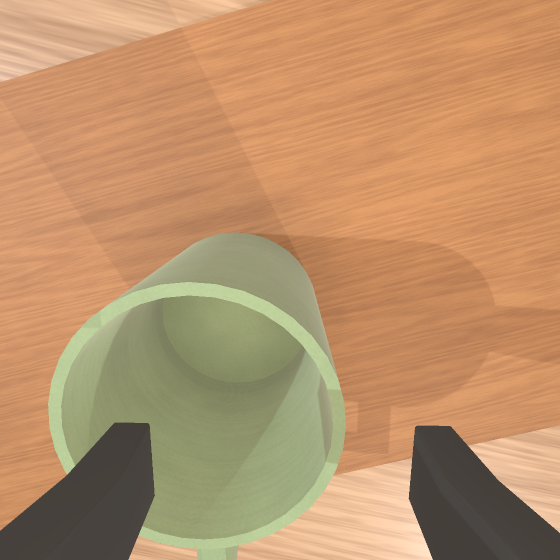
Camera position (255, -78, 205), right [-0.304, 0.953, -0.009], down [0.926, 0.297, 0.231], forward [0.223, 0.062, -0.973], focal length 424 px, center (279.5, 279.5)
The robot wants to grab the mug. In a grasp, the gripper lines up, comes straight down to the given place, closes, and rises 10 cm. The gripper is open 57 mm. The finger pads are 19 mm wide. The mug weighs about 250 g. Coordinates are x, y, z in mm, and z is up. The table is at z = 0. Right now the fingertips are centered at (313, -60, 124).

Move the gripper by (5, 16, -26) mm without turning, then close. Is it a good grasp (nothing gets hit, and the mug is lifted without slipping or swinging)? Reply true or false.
true

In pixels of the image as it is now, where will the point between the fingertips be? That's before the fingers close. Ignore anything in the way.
(329, 431)

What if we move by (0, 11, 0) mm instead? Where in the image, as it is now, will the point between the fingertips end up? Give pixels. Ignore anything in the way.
(327, 475)

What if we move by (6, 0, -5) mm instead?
(274, 469)

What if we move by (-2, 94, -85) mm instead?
(494, 389)

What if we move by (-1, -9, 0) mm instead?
(243, 446)

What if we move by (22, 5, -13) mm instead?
(273, 505)

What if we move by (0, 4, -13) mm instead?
(296, 431)

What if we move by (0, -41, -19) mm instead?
(131, 371)

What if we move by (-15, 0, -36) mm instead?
(297, 340)
